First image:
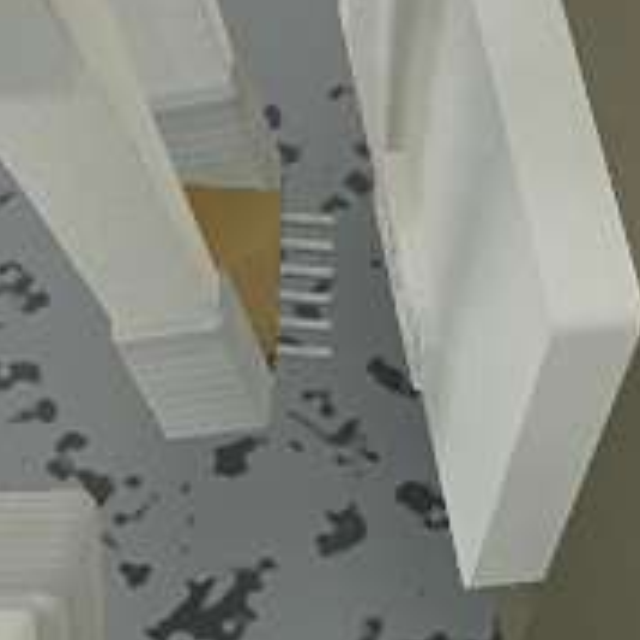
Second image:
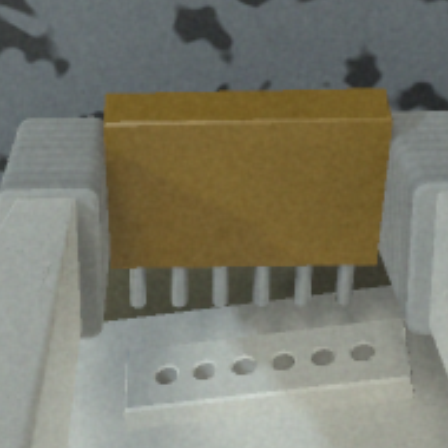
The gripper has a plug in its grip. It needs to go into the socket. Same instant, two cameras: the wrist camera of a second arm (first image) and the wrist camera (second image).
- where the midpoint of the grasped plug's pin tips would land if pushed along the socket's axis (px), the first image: (397, 281)
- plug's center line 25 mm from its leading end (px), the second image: (245, 139)
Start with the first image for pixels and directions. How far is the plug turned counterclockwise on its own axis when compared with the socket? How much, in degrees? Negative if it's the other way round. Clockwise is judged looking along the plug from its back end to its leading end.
+2
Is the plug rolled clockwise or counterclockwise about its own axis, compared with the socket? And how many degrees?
counterclockwise, 2°
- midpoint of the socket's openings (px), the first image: (396, 271)
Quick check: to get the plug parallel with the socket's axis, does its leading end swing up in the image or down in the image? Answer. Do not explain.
up
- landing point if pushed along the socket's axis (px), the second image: (254, 358)
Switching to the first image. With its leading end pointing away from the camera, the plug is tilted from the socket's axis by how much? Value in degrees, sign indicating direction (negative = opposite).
-7
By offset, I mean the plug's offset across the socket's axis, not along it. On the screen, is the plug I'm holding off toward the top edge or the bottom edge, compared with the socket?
bottom
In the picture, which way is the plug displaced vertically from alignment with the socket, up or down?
Down
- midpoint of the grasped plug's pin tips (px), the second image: (240, 300)
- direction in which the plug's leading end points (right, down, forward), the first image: [1.00, 0.06, 0.02]
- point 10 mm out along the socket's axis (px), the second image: (249, 307)
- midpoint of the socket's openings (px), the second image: (263, 362)
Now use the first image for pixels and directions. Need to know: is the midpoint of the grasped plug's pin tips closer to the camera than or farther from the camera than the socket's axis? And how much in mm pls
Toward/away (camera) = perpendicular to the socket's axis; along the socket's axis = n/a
farther, 0.2 mm
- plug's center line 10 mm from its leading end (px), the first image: (266, 282)
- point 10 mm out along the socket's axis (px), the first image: (332, 277)
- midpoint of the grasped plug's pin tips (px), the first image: (331, 287)
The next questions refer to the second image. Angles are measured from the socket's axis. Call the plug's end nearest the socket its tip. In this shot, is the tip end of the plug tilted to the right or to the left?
It's tilted to the left.
